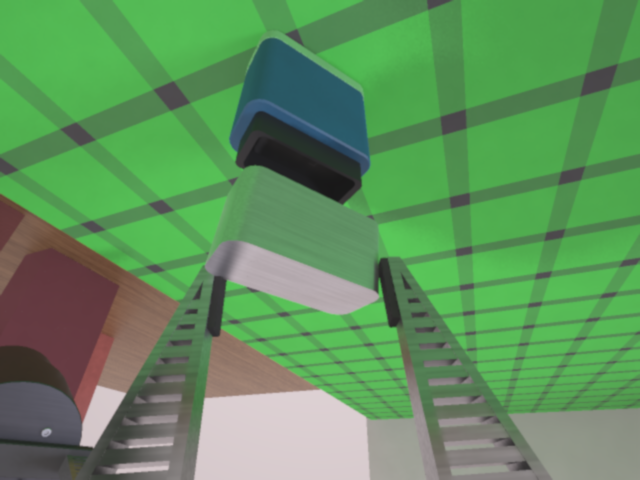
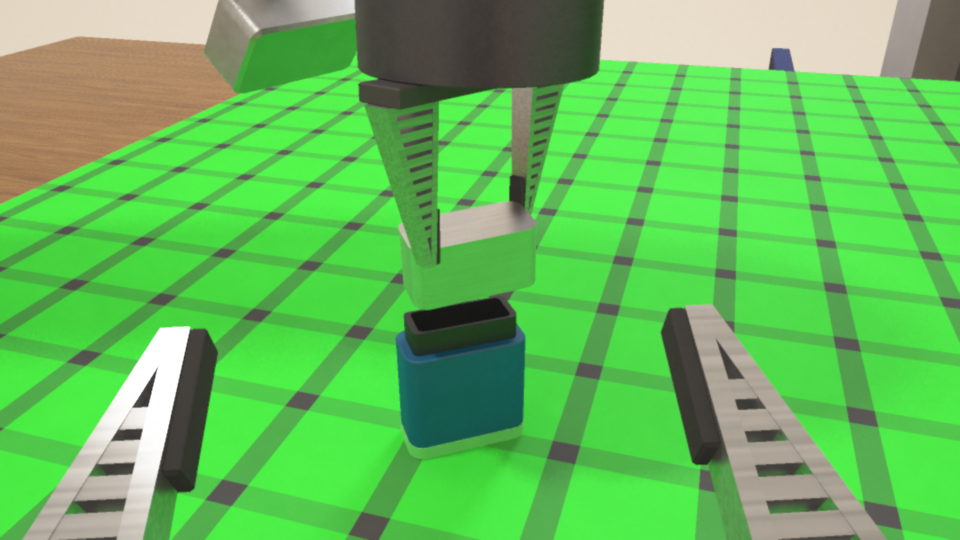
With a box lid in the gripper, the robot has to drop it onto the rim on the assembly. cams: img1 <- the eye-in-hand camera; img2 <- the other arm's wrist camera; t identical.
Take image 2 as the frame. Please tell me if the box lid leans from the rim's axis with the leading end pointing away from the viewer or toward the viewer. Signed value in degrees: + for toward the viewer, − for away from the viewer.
-5

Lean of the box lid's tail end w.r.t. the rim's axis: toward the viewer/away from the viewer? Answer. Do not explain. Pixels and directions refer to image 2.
toward

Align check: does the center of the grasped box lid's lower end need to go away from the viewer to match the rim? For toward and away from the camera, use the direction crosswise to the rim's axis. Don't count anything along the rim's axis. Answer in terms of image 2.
yes

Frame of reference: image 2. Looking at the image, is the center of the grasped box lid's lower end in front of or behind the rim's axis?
in front

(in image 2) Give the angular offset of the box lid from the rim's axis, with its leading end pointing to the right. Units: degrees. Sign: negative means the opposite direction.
1

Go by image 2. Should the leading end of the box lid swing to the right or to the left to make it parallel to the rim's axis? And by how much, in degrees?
left, 1 degree

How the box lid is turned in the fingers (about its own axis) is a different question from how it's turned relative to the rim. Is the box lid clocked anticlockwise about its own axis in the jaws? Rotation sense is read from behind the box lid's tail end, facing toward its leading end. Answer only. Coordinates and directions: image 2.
no
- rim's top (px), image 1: (300, 174)
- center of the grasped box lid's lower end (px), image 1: (304, 213)
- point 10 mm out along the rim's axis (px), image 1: (299, 196)
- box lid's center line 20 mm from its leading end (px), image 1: (296, 268)
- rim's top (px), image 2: (460, 314)
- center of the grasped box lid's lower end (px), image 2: (469, 282)
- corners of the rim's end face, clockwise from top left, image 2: (402, 312), (503, 294), (518, 315), (413, 335)
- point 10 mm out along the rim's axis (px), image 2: (459, 291)
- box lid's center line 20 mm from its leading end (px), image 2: (467, 236)
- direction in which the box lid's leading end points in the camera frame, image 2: [0.02, 0.84, 0.54]
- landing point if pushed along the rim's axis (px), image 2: (470, 315)
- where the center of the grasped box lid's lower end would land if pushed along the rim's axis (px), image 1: (306, 182)
